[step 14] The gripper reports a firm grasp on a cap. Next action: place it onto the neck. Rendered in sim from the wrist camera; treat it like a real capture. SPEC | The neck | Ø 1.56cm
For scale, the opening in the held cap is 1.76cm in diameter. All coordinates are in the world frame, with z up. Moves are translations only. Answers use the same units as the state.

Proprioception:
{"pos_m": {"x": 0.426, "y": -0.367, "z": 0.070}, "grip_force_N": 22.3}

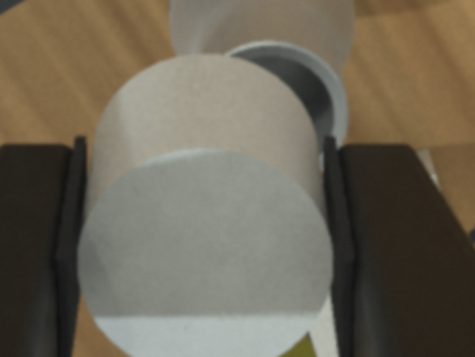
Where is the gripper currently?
{"x": 0.426, "y": -0.367, "z": 0.070}
